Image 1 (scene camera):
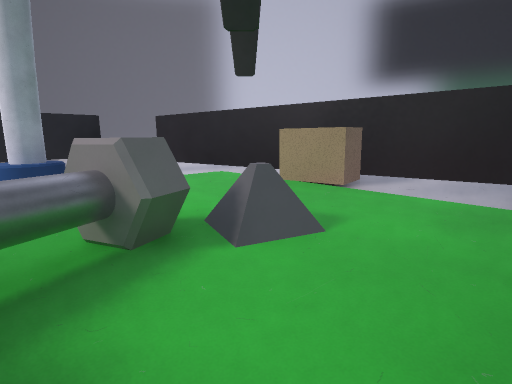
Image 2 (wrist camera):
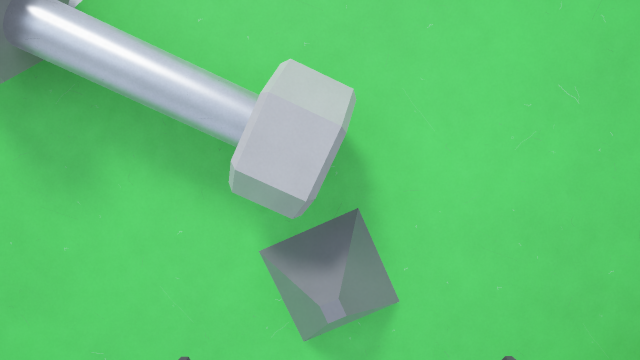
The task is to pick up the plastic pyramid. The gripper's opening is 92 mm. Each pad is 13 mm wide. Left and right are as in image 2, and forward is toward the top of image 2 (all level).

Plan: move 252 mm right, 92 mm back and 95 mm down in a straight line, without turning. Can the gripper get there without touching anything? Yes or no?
No
